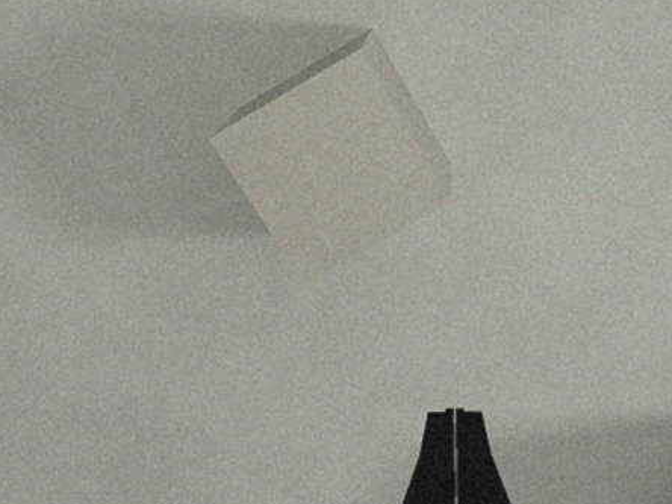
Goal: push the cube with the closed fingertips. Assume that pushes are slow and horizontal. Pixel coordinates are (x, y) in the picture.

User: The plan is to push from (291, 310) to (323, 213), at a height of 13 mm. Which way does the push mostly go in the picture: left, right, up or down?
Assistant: up

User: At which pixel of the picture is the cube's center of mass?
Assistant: (339, 151)

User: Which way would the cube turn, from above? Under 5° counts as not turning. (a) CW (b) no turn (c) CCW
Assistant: b
